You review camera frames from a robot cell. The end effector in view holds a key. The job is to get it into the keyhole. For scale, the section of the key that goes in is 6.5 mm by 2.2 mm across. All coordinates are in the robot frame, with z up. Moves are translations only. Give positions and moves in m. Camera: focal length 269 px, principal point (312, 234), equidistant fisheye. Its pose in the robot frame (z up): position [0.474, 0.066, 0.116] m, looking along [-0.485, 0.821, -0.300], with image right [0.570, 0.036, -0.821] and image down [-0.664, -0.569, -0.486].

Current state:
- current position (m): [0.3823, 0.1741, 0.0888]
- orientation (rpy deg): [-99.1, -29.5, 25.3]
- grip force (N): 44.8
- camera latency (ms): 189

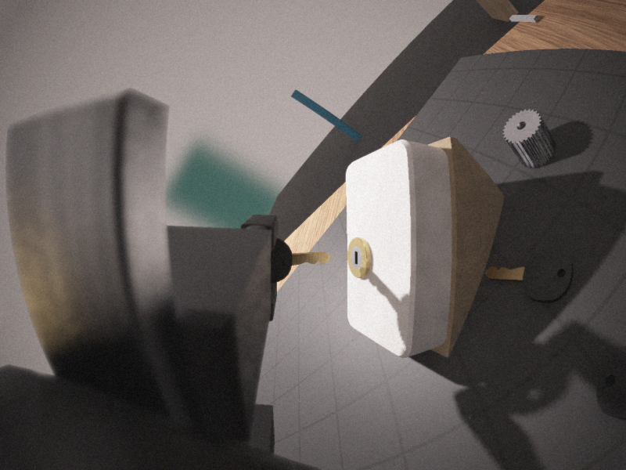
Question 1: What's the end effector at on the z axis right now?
0.0888 m
